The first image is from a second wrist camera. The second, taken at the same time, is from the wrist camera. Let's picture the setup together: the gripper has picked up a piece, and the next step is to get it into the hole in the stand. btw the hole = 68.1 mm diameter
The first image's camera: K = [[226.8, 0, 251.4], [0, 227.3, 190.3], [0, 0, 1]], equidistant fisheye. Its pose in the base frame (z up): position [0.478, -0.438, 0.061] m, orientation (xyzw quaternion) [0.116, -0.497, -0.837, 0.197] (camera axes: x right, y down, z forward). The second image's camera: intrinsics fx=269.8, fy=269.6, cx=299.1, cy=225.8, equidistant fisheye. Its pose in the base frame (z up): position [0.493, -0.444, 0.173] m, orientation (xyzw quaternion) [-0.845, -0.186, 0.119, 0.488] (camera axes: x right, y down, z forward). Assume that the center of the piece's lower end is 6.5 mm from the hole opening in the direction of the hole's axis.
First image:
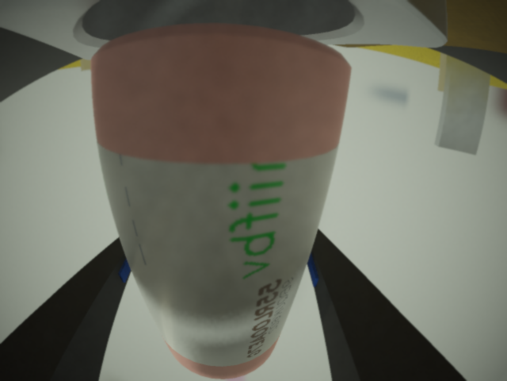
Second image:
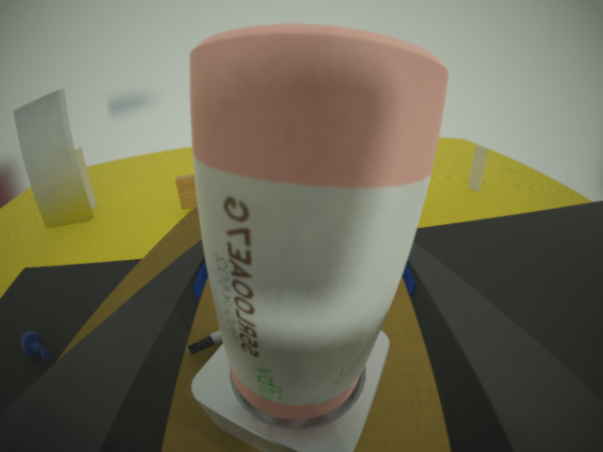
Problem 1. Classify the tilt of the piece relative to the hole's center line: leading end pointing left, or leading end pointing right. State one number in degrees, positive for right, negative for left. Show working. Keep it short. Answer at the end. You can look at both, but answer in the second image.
Leading end at (295, 362)
50 mm back along its center line: (301, 293)
If it were straight, that would be at (291, 292)
The difference has a component of 10.3 px right
At about 2.67 px/mm, that's 10.3 / 2.67 = 3.9 mm
Its rear end leans asin(3.9 / 50) = 4° that way, so its leading end points left
Final answer: -4
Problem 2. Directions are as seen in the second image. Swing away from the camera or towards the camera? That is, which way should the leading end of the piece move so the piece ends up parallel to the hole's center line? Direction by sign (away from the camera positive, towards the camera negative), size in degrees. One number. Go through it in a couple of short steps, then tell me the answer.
If it were straight, the piece would be seen about 31° from end-on
It's seen about 31° from end-on
Its rear end leans 31 - 31 = 0°
Final answer: 0
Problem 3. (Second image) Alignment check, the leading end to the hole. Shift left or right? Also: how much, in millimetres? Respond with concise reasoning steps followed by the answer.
Leading end at (295, 362), hole at (297, 366)
Gap along the axis ≈ 6.5 mm
Pushed straight in, it lands at (295, 368)
Its miss has a component of 2.1 px left
Scale that way ≈ 1.92 px/mm
Offset = 2.1 / 1.92 = 1.1 mm
Final answer: 1.1 mm right
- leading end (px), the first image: (222, 48)
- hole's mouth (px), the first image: (218, 26)
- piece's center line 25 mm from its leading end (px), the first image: (217, 138)
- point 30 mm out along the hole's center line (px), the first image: (221, 132)
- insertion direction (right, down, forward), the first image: [0.00, -0.88, -0.48]
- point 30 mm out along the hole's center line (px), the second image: (295, 333)
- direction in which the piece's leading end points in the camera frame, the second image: [-0.06, 0.87, 0.50]
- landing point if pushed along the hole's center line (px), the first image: (221, 25)
